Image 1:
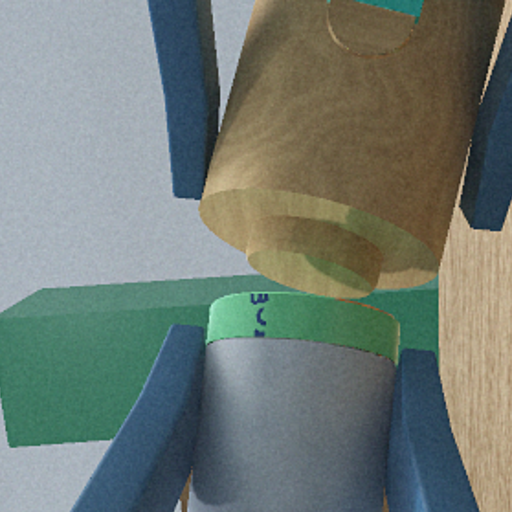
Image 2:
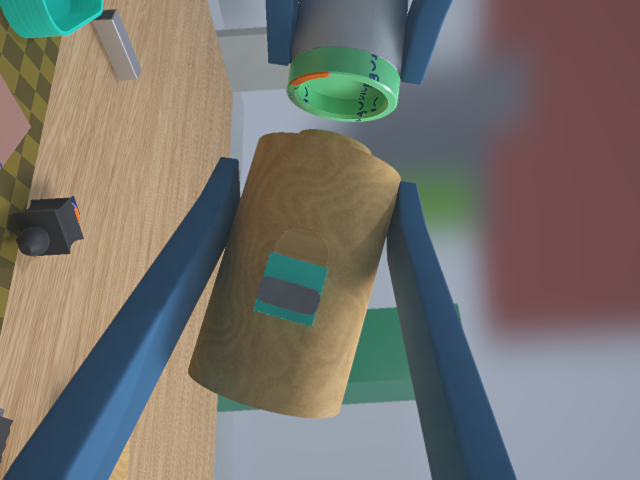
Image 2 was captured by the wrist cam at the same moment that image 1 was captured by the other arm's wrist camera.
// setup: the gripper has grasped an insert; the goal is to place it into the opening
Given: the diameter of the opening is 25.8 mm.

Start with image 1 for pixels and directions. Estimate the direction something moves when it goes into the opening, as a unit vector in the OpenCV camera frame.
[-0.10, 0.99, -0.08]
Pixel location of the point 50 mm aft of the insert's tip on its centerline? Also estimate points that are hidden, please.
x=374, y=28
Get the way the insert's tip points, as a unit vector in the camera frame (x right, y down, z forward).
[-0.25, 0.96, -0.08]
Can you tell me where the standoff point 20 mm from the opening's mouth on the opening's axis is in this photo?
x=317, y=204
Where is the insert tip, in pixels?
x=309, y=275
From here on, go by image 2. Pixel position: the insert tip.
x=334, y=145
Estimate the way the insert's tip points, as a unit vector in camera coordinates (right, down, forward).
[0.27, -0.96, 0.11]
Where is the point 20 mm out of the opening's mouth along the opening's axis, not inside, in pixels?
x=332, y=165
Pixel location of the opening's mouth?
x=341, y=100
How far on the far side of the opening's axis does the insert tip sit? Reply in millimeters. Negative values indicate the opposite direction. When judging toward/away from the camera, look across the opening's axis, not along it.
+10.9
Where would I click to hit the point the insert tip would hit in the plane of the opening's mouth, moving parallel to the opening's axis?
x=338, y=114
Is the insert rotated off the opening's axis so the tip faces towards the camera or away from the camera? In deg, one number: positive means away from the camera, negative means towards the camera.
0
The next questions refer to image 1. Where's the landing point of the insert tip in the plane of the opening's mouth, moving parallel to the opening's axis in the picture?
x=303, y=330
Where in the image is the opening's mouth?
x=305, y=317
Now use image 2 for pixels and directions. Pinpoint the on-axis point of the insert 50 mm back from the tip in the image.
x=290, y=299
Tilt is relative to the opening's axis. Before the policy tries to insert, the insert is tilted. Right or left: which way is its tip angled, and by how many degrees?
Right, 8 degrees
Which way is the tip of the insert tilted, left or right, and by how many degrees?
Right, 8 degrees
